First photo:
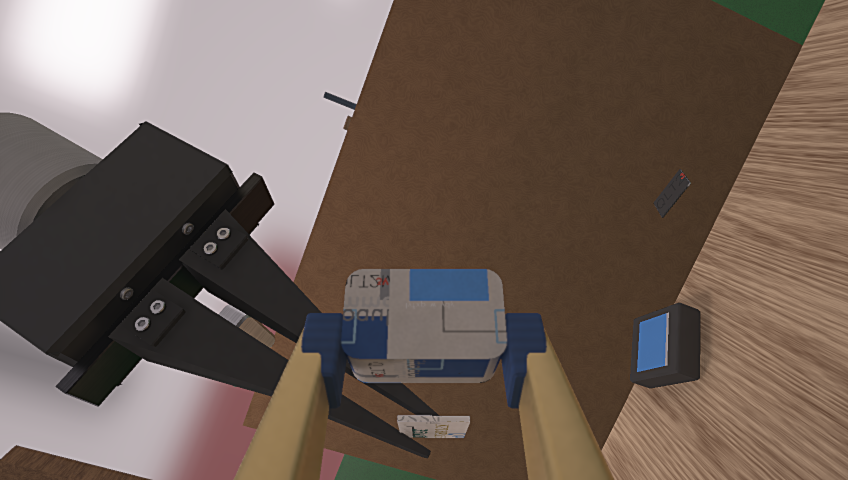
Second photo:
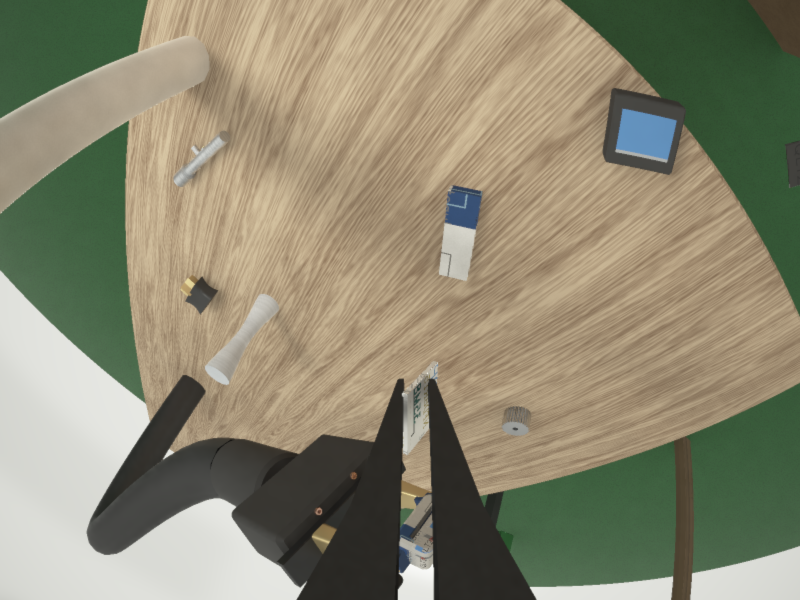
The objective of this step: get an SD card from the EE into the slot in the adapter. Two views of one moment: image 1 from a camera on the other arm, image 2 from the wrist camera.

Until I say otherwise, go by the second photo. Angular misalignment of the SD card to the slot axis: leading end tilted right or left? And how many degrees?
0 degrees
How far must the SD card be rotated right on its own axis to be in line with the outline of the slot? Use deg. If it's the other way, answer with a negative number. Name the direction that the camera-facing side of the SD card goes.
-1
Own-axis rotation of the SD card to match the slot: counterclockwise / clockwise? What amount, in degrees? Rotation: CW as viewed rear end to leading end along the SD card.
clockwise, 1 degree
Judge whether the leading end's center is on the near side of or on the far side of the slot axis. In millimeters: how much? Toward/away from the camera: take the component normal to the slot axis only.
far side, 6.4 mm
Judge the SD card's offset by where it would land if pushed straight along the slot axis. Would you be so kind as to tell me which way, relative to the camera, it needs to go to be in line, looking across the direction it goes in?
Toward the camera
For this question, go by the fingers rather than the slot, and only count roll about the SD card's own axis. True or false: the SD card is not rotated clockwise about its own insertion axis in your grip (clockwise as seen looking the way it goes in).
False
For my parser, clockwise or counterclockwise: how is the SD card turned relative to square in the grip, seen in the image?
clockwise
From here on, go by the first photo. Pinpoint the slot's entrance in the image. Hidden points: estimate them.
(420, 351)
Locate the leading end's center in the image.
(433, 418)
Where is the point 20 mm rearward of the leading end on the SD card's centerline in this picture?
(432, 429)
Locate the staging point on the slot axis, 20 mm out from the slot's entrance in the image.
(420, 373)
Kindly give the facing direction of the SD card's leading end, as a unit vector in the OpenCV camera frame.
[0.00, -0.49, -0.87]
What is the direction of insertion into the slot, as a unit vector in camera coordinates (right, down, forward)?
[0.00, -0.49, -0.87]
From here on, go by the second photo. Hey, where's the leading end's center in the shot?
(419, 436)
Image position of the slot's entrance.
(423, 520)
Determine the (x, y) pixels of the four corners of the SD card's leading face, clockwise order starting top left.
(431, 419), (435, 421), (407, 455), (403, 453)
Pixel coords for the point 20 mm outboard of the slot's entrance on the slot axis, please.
(424, 497)
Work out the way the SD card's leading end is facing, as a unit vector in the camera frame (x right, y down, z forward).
[0.02, 0.90, 0.43]
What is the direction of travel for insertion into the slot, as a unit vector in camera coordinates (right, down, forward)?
[0.02, 0.90, 0.43]
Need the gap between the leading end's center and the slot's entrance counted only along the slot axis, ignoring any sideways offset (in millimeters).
55.2 mm
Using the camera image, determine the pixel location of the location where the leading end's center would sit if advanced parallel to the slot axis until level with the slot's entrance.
(418, 510)
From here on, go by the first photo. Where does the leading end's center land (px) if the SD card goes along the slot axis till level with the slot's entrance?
(437, 374)
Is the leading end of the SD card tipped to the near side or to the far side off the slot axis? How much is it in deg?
0 degrees
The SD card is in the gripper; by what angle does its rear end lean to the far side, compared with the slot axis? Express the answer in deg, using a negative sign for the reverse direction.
0
